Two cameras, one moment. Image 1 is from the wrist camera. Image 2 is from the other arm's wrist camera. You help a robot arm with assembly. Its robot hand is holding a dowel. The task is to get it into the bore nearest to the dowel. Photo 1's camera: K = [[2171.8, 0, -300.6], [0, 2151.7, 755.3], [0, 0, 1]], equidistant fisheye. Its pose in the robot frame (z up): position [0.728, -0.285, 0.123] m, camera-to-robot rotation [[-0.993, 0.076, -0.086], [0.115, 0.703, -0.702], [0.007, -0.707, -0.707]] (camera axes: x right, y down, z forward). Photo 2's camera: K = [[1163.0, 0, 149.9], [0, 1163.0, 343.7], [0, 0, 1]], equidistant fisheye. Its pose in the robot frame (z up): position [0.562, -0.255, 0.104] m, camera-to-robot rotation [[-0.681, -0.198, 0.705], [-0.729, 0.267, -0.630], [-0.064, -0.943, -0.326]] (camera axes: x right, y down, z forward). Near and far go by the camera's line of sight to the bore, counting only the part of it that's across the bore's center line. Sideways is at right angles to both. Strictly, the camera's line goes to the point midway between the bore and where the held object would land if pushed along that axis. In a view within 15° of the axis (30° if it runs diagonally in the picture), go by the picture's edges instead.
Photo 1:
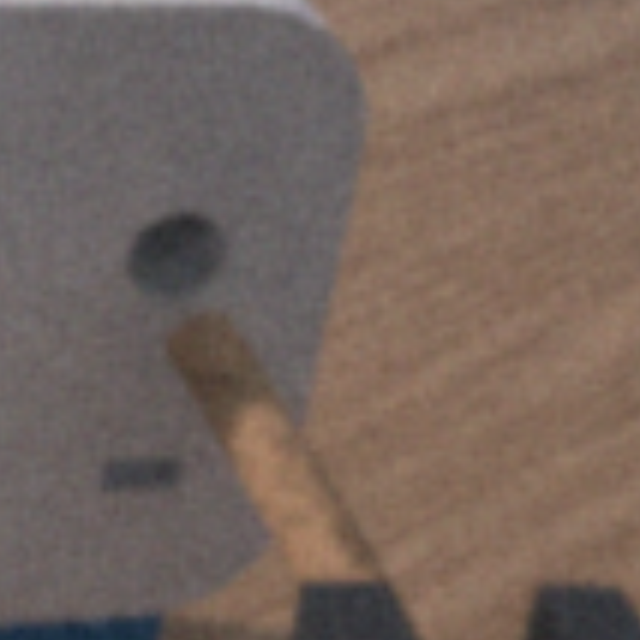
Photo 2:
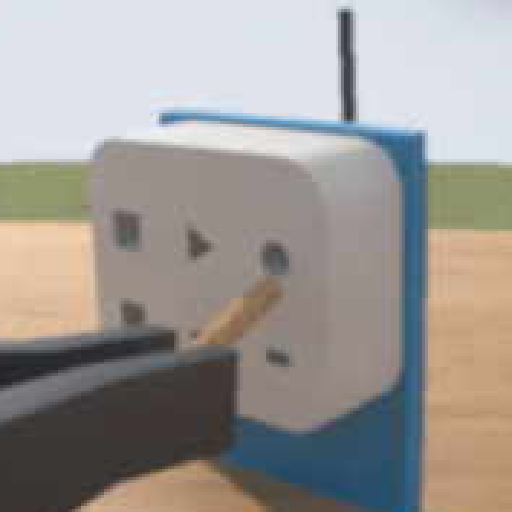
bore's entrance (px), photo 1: [177, 257]
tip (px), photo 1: [199, 336]
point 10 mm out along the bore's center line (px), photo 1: [226, 347]
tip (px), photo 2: [269, 289]
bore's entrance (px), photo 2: [275, 260]
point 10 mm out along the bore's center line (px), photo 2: [234, 274]
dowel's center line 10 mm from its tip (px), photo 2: [239, 319]
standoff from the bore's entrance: 2.9 mm
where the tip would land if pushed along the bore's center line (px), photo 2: [281, 285]
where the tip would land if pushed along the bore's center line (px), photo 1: [186, 310]

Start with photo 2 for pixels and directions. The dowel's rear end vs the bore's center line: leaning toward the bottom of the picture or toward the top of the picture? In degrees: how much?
16° down

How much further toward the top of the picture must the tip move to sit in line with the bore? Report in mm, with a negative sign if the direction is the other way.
+4.2

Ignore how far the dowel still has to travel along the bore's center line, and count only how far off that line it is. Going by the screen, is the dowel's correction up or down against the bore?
The correction is up on the screen.

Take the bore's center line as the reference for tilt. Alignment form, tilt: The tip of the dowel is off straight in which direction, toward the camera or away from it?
The tip is off straight by 6° away from the camera.

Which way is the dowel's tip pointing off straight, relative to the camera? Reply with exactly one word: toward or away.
away

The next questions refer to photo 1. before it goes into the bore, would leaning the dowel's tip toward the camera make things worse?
yes
